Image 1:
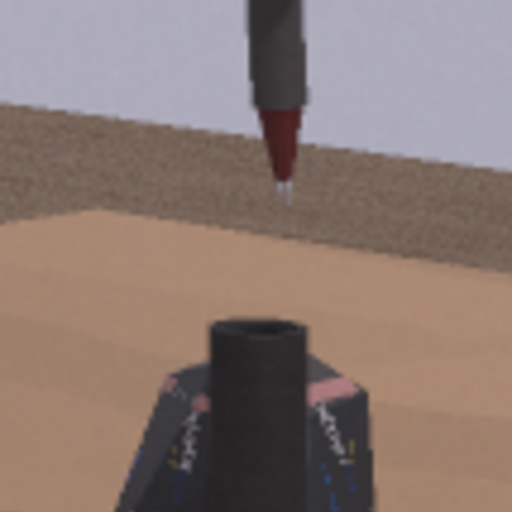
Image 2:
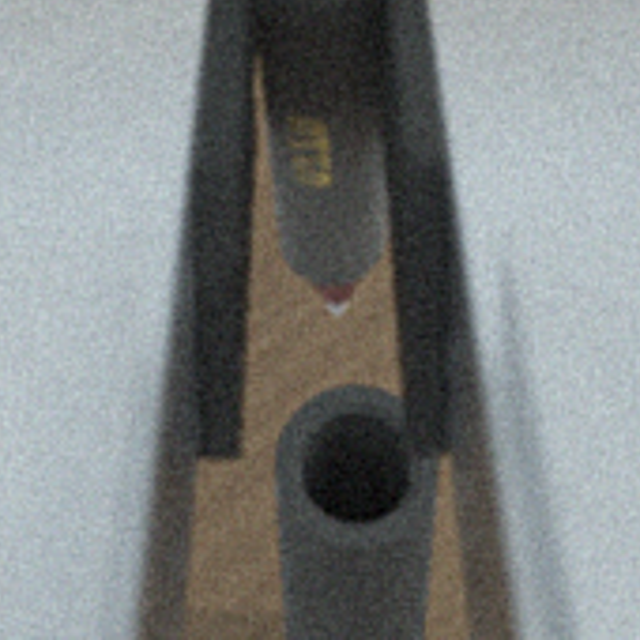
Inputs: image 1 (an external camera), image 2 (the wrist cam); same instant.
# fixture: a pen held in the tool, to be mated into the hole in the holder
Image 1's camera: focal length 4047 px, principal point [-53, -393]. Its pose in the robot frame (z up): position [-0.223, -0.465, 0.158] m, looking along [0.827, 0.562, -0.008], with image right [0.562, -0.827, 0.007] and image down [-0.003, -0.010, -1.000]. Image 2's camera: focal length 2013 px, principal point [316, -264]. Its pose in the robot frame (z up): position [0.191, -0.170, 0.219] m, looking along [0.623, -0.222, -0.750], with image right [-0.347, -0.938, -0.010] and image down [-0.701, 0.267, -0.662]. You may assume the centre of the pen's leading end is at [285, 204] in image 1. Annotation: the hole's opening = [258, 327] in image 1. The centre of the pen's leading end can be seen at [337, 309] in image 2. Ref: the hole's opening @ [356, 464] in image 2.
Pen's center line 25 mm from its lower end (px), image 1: [275, 21]
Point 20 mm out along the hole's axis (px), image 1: [259, 178]
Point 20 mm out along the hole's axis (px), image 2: [357, 358]
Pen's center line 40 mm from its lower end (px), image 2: [319, 54]
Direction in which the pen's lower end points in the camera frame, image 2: [0.04, 0.62, 0.79]
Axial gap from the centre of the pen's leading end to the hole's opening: 15.8 mm
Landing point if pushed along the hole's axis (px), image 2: [337, 394]
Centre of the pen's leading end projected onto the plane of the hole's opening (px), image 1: [284, 321]

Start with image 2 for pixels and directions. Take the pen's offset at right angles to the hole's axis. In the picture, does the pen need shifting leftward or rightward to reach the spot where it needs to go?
It needs shifting rightward.

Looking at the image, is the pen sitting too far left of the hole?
Yes

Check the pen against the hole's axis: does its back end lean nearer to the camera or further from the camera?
Nearer

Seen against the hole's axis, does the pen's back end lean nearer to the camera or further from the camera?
Nearer

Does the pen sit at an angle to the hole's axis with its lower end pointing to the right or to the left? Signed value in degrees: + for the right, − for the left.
+1

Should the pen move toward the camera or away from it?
toward

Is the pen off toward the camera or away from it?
away

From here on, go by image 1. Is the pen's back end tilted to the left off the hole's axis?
Yes

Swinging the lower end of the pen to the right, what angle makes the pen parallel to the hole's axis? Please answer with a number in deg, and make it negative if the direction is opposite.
-3
